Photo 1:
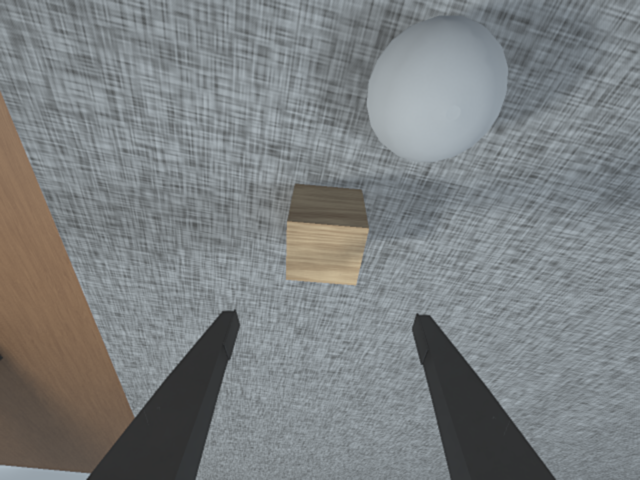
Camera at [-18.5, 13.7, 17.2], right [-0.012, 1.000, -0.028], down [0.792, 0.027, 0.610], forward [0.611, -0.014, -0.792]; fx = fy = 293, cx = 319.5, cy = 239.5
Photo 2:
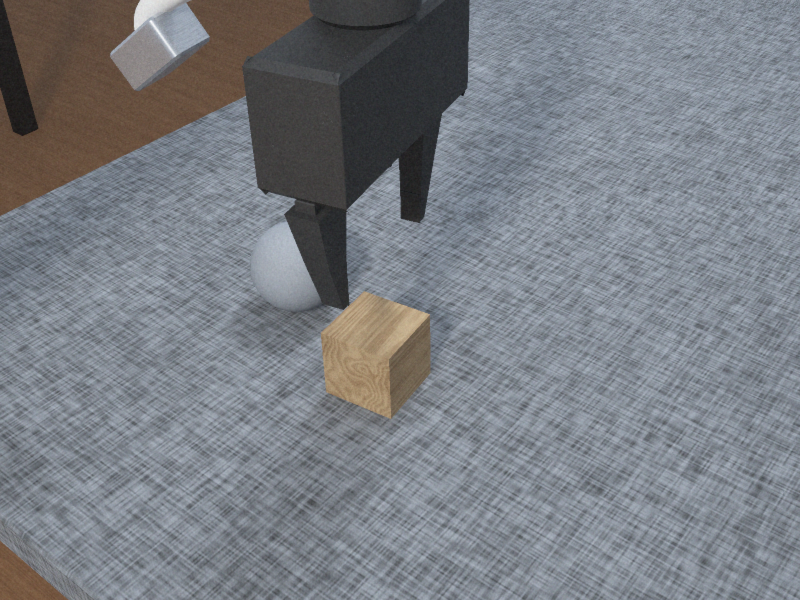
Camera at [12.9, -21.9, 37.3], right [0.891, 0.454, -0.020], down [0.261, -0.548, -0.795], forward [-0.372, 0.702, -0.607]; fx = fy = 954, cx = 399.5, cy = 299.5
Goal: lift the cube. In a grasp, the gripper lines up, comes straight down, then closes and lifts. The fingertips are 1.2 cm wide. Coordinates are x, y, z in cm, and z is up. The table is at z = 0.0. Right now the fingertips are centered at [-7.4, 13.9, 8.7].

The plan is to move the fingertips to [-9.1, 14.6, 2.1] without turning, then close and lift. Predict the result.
It's held firmly, and lifts cleanly.

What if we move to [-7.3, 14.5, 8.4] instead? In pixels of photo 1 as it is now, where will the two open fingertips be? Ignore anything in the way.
[252, 313] and [426, 317]

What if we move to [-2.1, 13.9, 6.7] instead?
[259, 344] and [388, 347]

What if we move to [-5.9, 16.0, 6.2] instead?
[292, 300] and [438, 303]

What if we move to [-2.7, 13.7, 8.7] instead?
[249, 369] and [394, 372]

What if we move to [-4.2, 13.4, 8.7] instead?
[239, 354] and [392, 358]

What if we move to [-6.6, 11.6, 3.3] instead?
[225, 253] and [354, 255]

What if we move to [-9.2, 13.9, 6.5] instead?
[243, 257] and [411, 260]
